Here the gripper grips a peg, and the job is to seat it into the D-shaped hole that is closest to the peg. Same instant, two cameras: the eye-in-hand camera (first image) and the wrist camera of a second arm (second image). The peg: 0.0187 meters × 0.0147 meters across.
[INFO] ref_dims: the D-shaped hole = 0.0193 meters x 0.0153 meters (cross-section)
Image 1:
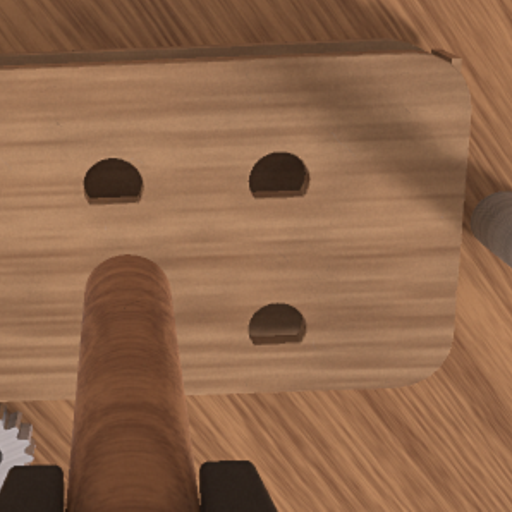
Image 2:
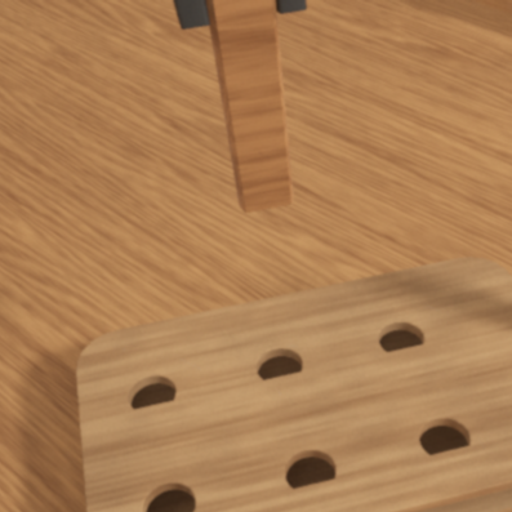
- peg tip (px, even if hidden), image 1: x=127, y=292
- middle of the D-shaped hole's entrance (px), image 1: x=112, y=187
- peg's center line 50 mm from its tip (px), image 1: x=131, y=453
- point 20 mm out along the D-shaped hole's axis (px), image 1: x=112, y=211
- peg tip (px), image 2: x=266, y=200
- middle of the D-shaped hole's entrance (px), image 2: x=279, y=365
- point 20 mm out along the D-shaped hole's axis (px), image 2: x=275, y=333
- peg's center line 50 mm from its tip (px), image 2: x=248, y=59
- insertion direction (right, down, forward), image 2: [0.03, 0.61, 0.79]
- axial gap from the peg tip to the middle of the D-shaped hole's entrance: 79.5 mm
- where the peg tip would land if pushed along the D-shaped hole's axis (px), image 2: x=284, y=352
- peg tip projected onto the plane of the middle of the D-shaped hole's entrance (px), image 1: x=123, y=168

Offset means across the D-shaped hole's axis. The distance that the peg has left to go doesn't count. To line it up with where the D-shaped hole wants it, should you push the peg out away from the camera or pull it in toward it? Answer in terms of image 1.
Push out

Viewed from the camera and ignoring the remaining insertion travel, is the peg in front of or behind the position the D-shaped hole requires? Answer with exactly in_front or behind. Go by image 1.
in_front

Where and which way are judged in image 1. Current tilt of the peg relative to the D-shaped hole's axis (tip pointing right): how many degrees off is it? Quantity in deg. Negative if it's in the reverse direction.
0

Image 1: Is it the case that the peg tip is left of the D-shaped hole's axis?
no

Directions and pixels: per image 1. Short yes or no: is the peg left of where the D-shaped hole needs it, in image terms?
No

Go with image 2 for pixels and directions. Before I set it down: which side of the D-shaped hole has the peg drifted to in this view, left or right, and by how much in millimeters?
Right, 2.7 millimeters

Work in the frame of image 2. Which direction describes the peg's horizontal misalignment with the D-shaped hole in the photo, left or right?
Right
